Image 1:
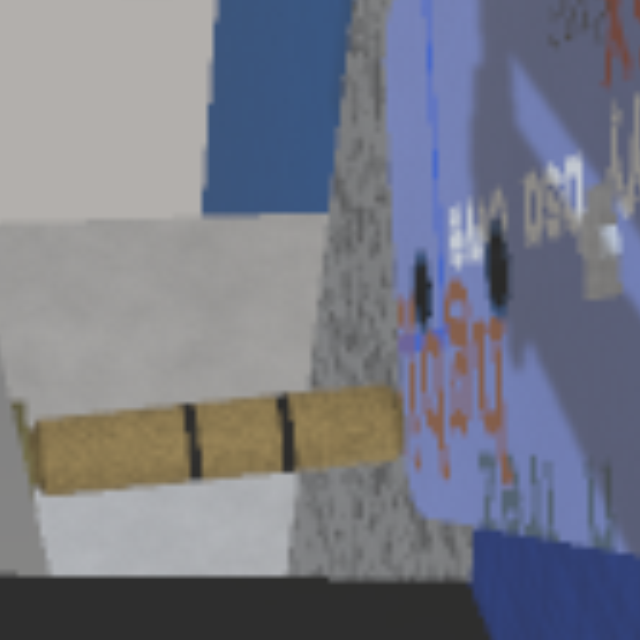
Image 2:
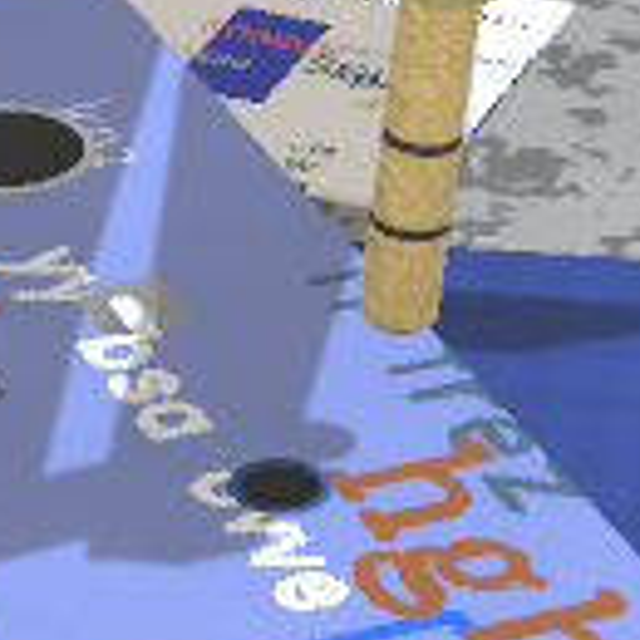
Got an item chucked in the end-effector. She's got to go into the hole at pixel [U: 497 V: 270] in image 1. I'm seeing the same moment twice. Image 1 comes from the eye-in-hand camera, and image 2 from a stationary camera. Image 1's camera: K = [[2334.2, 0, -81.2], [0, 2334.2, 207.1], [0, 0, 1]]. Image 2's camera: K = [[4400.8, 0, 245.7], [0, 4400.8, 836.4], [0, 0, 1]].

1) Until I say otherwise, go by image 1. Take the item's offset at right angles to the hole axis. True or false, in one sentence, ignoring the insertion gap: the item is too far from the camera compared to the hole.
False, it is not too far from the camera.
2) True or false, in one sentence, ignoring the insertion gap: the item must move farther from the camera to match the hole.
True, it must move farther from the camera.
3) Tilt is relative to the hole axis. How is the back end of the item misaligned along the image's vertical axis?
Tilted down
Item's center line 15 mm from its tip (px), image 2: [419, 154]
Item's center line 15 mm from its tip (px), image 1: [215, 440]
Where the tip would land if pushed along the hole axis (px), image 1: [521, 417]
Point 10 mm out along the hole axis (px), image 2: [283, 377]
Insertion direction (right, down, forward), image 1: [1.00, -0.03, -0.01]
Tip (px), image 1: [401, 421]
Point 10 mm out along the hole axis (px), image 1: [377, 274]
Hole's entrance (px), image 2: [280, 486]
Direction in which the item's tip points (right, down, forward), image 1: [0.99, -0.11, -0.04]
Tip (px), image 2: [396, 320]
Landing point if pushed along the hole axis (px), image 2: [391, 424]
